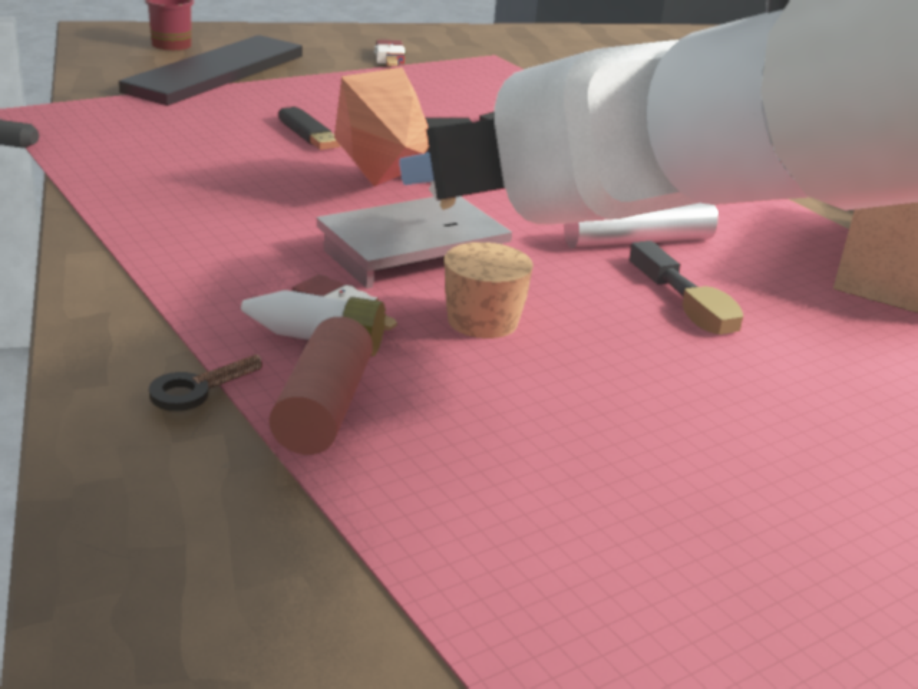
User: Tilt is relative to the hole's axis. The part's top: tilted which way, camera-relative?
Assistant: Toward the camera.
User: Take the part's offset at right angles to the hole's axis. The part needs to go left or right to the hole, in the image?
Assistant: Right
